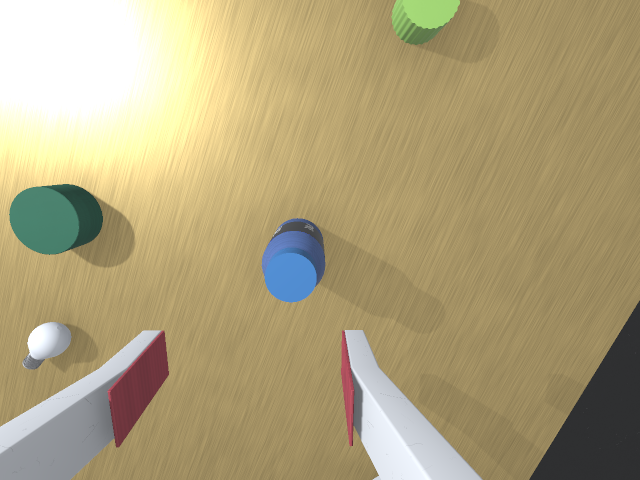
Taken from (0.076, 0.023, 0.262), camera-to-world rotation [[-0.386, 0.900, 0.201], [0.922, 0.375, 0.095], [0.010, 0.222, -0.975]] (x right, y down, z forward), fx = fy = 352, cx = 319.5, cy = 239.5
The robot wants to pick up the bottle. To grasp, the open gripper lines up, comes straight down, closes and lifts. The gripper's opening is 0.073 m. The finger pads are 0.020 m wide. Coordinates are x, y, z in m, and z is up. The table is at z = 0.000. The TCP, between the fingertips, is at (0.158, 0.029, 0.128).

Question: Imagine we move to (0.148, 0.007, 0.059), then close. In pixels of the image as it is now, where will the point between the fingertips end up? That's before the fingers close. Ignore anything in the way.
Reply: (245, 264)

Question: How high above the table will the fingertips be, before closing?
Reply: 0.059 m

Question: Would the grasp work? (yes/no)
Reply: no
